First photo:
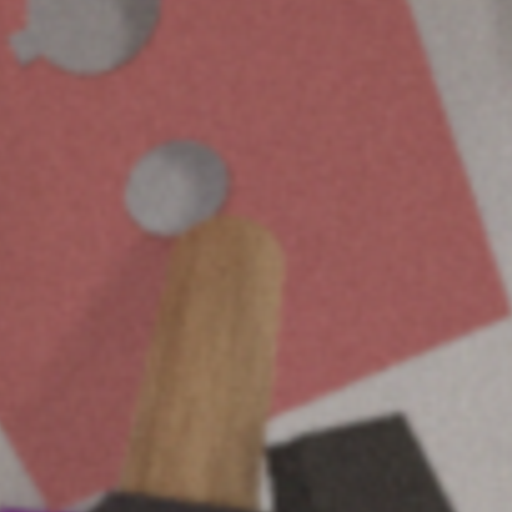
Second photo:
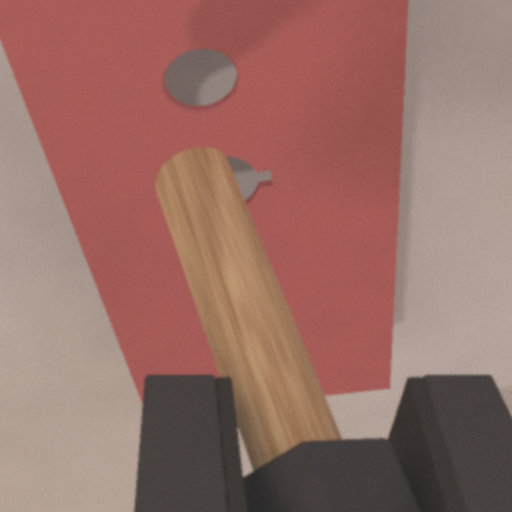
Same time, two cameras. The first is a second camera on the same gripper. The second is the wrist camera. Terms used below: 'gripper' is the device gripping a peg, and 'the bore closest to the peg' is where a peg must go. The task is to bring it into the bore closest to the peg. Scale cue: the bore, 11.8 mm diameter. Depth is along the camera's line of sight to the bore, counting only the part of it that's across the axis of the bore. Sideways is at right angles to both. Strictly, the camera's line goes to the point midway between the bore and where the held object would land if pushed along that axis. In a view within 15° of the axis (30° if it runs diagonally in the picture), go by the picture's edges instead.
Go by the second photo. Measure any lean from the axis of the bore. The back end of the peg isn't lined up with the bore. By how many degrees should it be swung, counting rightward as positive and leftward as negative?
-14°

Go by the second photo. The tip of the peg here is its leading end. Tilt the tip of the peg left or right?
Right

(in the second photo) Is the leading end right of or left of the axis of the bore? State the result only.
Left

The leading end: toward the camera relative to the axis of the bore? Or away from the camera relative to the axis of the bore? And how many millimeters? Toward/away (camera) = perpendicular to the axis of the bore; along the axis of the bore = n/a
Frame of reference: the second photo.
0.3 mm toward

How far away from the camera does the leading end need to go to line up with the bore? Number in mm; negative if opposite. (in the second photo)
+0.3

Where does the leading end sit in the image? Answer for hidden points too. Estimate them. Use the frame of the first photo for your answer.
x=225, y=266

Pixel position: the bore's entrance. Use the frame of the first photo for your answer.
x=177, y=191

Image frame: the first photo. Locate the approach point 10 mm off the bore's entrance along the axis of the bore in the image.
x=190, y=226

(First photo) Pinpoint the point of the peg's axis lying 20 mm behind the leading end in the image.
x=208, y=369

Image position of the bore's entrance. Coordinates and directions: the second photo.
x=200, y=82

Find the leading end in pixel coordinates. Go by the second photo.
x=192, y=177

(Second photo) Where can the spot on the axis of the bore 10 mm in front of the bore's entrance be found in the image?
x=202, y=125

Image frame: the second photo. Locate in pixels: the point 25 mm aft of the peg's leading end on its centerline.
x=241, y=305

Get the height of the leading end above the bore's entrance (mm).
21.6

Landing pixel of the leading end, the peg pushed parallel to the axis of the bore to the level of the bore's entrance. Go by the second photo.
x=188, y=81

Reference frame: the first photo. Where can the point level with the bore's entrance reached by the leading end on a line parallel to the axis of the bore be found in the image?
x=194, y=188

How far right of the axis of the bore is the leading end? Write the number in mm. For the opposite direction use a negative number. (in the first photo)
+1.9
